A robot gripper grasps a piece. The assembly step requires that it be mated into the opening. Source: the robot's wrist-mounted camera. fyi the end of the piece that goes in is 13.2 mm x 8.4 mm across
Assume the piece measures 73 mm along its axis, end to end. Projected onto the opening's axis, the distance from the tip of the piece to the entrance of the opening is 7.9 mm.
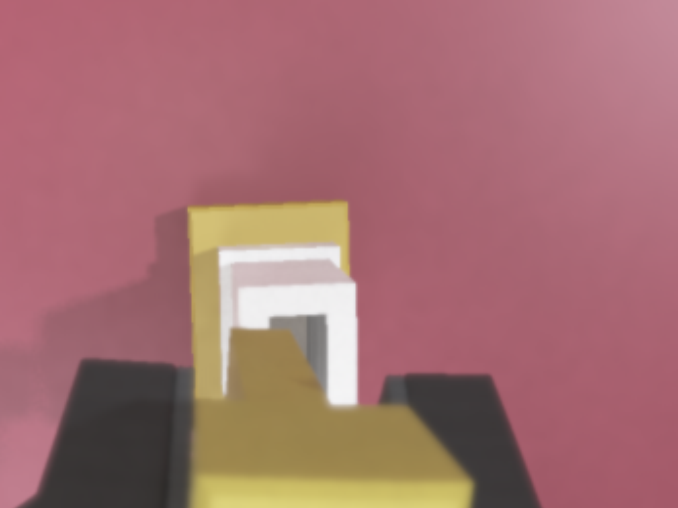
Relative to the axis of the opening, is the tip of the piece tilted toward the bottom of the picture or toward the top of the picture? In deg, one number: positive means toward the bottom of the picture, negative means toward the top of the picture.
1
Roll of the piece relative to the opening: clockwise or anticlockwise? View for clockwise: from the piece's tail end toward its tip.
Clockwise
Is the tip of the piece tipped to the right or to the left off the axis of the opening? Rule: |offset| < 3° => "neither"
neither
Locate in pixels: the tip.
(256, 374)
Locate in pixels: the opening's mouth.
(298, 359)
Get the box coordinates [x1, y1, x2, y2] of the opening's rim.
[268, 313, 328, 405]
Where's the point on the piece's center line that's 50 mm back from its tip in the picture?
(292, 498)
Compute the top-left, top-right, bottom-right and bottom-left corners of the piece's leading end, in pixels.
(229, 326), (289, 329), (282, 420), (223, 418)
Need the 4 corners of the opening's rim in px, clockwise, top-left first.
(268, 316), (327, 313), (328, 402), (269, 405)
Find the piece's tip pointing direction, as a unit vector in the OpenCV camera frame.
[0.07, -0.02, 1.00]
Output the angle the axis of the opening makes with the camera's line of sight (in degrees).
14°
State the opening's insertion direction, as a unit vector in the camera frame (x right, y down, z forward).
[0.08, -0.04, 1.00]
